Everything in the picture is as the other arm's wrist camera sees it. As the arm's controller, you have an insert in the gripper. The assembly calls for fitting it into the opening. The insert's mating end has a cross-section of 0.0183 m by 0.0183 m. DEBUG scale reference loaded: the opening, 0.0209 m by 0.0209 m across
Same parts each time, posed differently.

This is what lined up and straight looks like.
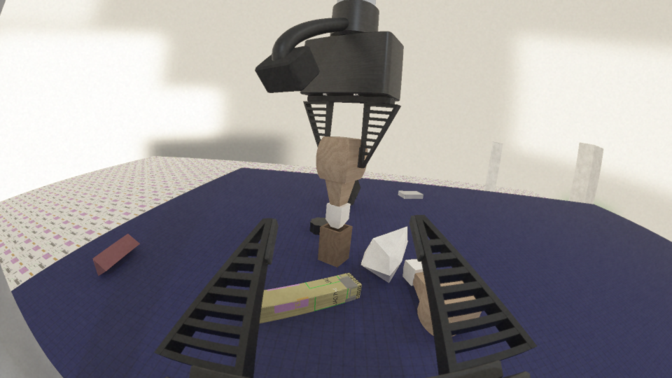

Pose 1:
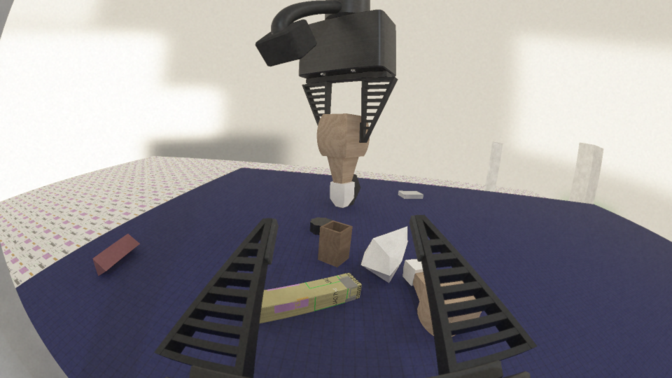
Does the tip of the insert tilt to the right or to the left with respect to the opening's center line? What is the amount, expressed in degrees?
Right, 3 degrees
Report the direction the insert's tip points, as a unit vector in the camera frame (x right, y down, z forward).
[-0.03, 0.98, 0.21]
